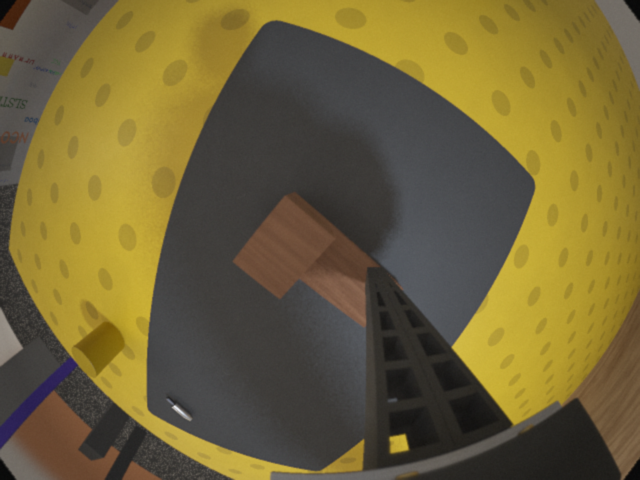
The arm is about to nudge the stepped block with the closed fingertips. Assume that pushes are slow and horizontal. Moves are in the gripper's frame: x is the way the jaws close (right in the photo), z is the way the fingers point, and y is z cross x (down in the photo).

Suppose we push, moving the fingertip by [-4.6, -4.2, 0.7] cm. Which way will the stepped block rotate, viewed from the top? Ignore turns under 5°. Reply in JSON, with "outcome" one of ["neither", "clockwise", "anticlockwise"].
{"outcome": "anticlockwise"}

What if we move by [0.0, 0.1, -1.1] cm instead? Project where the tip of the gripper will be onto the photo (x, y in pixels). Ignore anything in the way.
[376, 288]

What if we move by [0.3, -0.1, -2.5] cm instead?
[388, 299]

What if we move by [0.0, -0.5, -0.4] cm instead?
[375, 273]

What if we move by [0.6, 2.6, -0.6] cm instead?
[378, 315]

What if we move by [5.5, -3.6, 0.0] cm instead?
[463, 221]
